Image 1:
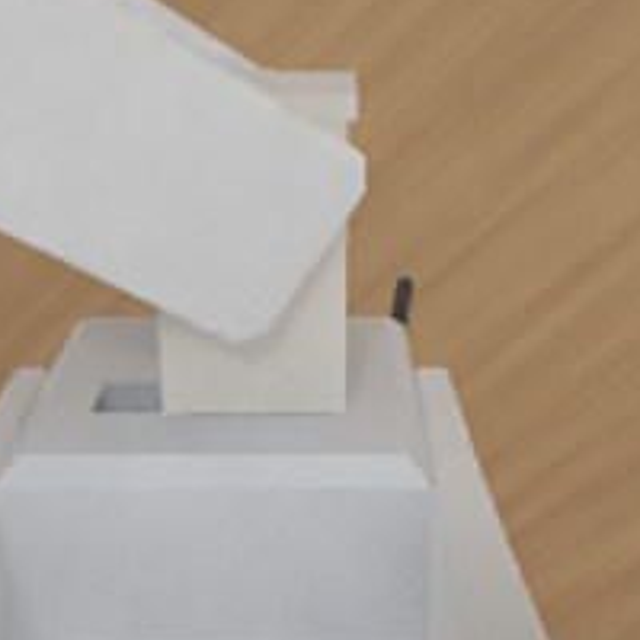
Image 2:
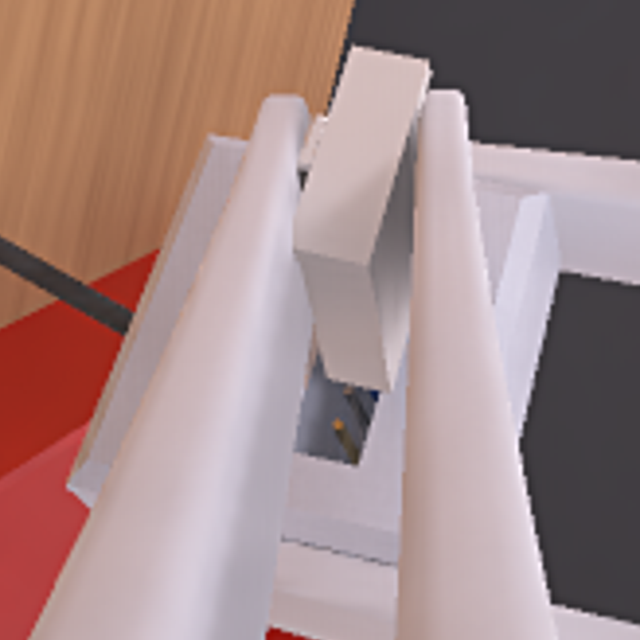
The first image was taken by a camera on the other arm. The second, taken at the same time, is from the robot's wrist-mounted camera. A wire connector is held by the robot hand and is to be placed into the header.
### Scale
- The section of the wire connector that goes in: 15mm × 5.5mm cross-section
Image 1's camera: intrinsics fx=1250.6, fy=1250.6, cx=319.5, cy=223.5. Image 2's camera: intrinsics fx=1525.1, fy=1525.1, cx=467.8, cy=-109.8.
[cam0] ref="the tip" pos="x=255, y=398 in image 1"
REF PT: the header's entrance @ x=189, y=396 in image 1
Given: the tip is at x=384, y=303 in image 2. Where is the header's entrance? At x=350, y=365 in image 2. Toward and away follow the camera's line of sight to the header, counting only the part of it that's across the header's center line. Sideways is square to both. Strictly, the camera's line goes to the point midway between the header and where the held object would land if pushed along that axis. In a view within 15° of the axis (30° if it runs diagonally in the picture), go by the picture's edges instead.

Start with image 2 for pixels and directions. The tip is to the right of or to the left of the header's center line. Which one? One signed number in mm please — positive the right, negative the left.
4.7

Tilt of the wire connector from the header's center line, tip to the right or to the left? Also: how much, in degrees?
left, 5°

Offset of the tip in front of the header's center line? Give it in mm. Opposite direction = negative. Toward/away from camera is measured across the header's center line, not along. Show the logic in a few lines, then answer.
Image 2: tip at x=384, y=303, header at x=350, y=365
Image 1: tip at x=255, y=398, header at x=189, y=396
Let g be the gap along the axis, d the offset away from image 2's camera, and s the offset to the right in image 2
s ≈ 4.7 mm
In image 2 it looks 3.3 mm out along the axis: 0.42 g + 0.91 d - 0.04 s = 3.3
In image 1 it looks -0.4 mm out along the axis: 0.91 g + 0.22 d - 0.35 s = -0.4
Solving: g = 0.5 mm, d = 3.6 mm
Final answer: -3.6

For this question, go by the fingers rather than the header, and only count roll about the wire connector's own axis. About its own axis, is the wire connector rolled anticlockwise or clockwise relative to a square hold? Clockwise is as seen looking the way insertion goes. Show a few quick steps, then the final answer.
Across its tip, its midline runs from x=353, y=295 to x=415, y=310
Square in the fingers, that would run from x=352, y=304 to x=416, y=301
So it's rolled about 16° clockwise
Final answer: clockwise

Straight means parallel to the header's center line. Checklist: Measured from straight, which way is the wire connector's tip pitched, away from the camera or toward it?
The tip is pitched 4° away from the camera.

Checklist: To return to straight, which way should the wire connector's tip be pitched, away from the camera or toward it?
The tip should be pitched 4° toward the camera.
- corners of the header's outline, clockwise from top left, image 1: x=103, y=382, x=282, y=382, x=280, y=412, x=91, y=412
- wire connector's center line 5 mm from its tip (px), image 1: x=254, y=346
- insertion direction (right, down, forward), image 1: [0.00, 0.96, 0.29]
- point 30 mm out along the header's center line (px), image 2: x=269, y=196
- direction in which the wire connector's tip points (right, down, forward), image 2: [0.02, 0.61, 0.79]
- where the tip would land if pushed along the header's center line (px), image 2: x=385, y=305
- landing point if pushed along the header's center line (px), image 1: x=255, y=403

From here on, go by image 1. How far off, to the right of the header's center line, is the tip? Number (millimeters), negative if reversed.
5.6
